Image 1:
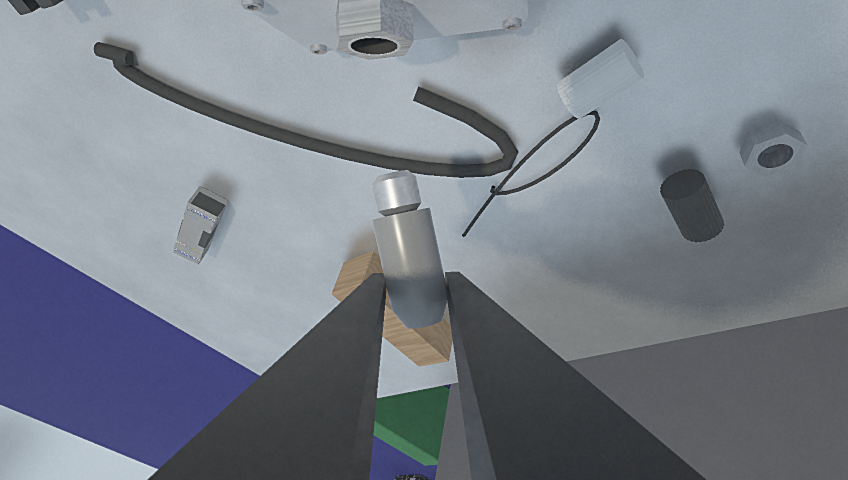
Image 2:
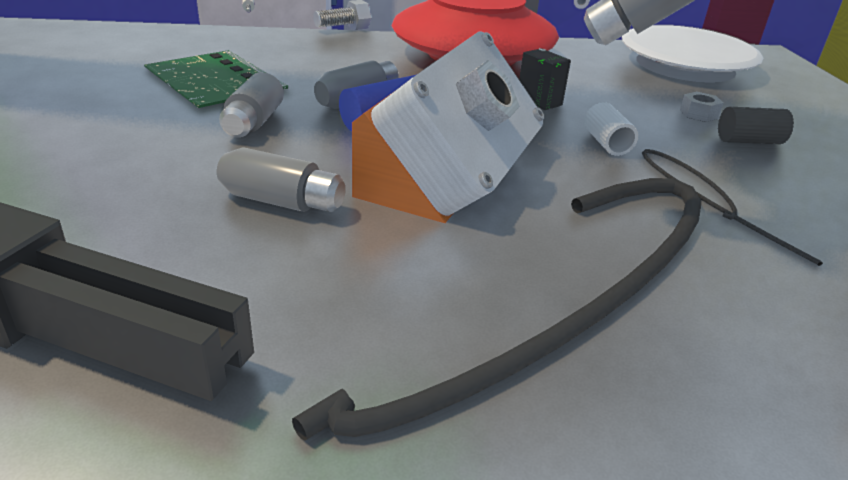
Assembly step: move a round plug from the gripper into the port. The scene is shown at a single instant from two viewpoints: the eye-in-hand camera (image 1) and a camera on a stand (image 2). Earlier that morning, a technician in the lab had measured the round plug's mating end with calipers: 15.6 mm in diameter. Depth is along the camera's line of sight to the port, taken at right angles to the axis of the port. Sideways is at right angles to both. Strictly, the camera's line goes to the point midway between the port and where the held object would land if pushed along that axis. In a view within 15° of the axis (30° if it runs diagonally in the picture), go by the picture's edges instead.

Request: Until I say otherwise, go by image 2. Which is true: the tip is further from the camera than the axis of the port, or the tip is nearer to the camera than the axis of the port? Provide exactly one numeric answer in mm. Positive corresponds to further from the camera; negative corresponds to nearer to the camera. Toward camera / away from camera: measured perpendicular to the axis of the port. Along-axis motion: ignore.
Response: 5.1

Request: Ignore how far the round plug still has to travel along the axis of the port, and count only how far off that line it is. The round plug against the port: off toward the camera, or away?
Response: away

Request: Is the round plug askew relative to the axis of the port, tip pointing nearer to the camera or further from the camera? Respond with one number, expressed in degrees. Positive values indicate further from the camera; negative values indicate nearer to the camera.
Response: -11
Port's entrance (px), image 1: (374, 46)
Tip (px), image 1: (392, 173)
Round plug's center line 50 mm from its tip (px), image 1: (422, 314)
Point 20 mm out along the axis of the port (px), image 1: (375, 106)
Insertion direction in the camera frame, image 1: [-0.02, -1.00, -0.06]
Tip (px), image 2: (591, 30)
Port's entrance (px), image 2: (498, 88)
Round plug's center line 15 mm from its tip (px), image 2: (627, 8)
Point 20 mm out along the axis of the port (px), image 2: (537, 62)
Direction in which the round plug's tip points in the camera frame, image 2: [-0.79, 0.42, 0.44]
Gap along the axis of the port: 42.7 mm
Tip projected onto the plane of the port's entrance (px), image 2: (505, 88)
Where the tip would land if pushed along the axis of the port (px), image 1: (390, 46)
